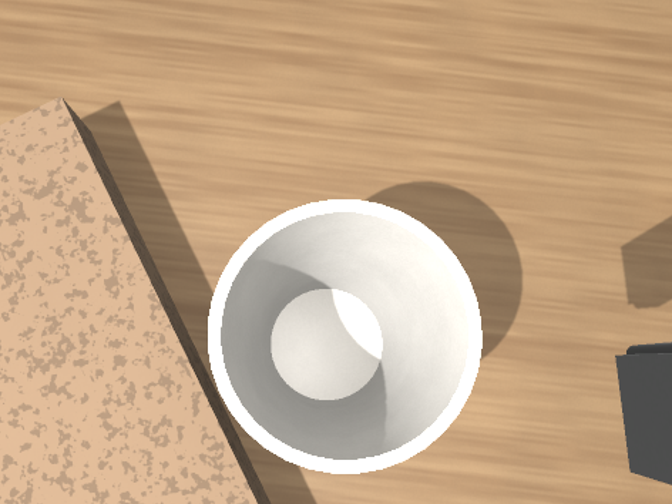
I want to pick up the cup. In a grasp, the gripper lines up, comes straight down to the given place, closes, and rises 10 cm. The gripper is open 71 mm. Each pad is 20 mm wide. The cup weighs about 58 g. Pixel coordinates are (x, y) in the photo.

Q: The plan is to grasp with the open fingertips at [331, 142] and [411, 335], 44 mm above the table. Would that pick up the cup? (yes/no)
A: no
